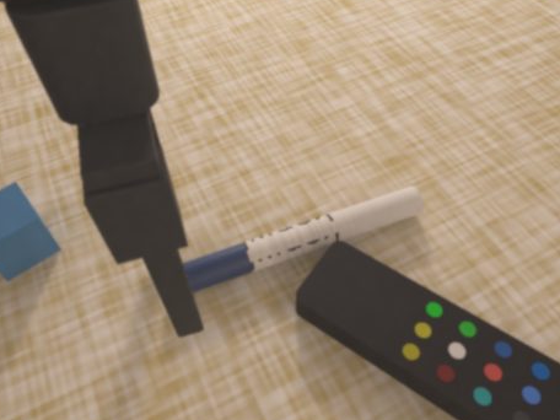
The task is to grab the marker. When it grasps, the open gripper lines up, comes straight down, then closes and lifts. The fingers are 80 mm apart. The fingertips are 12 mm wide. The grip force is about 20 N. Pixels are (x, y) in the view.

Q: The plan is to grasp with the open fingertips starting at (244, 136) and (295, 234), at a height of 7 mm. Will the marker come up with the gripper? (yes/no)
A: no
